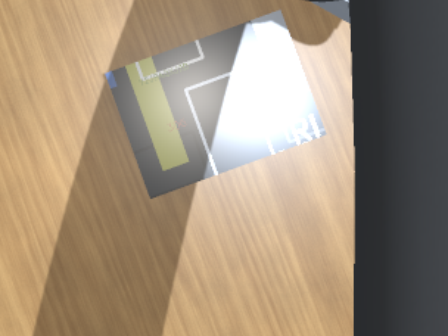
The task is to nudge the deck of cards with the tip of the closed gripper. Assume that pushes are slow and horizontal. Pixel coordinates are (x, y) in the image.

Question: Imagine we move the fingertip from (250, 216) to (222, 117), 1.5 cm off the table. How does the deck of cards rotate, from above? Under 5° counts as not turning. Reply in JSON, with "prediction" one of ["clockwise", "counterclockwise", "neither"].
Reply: {"prediction": "neither"}

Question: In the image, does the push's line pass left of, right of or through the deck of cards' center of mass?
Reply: Through it
